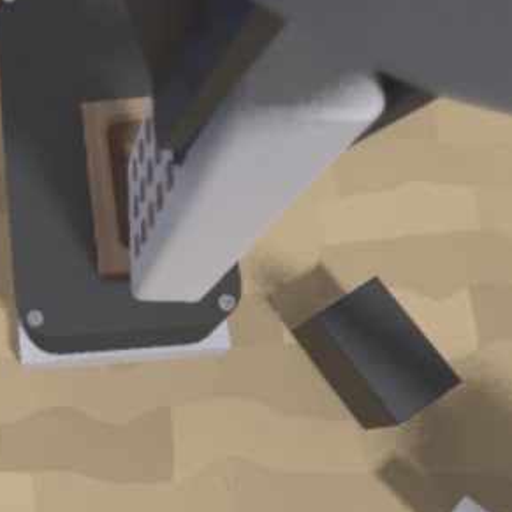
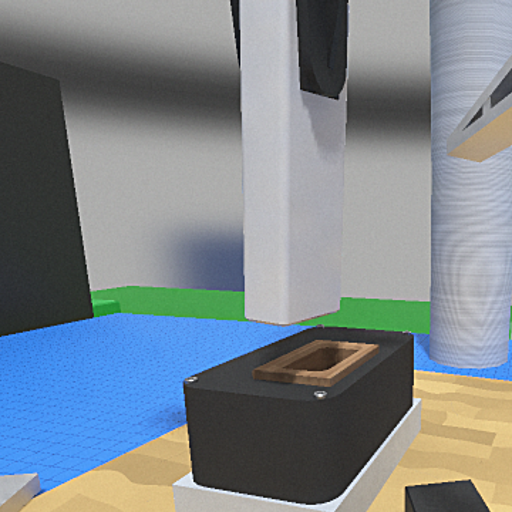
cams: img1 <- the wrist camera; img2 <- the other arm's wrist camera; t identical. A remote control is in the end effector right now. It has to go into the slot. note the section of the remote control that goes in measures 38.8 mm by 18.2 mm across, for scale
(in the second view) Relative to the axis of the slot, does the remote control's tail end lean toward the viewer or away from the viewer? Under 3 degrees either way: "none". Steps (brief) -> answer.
If it were straight, the remote control would be seen about 80° from end-on
It's seen about 78° from end-on
Its tail end leans 80 - 78 = 2° toward the viewer, so its bottom points away from the viewer
Answer: none

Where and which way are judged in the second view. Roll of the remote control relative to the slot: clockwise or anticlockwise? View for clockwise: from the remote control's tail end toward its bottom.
clockwise

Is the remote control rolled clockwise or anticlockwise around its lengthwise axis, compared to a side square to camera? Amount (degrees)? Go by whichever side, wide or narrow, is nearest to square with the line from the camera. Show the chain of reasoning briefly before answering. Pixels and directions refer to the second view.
Across its bottom, its midline runs from (278, 313) to (313, 318)
Square to the camera, that would run from (274, 315) to (317, 316)
So it's rolled about 35° clockwise
Answer: 35 degrees clockwise

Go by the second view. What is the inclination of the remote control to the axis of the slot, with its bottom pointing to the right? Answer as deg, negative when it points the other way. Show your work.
Bottom at (296, 315)
50 mm back along its center line: (297, 179)
If it were straight, that would be at (289, 179)
The difference has a component of 7.6 px to the right
At about 2.88 px/mm, that's 7.6 / 2.88 = 2.6 mm
Its tail end leans asin(2.6 / 50) = 3° that way, so its bottom points to the left
Answer: -3

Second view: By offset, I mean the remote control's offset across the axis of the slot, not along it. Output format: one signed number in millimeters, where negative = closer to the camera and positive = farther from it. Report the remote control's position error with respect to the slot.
-18.8

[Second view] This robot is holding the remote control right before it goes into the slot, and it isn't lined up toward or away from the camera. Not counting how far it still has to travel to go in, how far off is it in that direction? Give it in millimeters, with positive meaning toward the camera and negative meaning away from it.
+18.8 mm

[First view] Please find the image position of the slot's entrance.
(146, 179)

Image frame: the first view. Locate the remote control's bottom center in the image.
(164, 228)

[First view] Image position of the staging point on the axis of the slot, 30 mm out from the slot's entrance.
(155, 141)

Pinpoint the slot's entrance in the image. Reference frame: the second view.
(322, 355)

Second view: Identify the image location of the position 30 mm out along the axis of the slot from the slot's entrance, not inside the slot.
(320, 287)

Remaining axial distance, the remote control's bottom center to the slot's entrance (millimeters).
21.5 mm

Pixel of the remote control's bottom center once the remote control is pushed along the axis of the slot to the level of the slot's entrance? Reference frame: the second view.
(298, 369)

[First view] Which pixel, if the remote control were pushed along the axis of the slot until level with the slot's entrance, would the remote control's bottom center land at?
(156, 249)

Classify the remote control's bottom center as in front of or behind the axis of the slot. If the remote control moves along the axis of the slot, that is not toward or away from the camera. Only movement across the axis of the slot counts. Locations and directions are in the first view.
in front

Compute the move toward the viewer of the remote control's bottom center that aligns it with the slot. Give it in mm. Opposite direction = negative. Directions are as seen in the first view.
-19.5
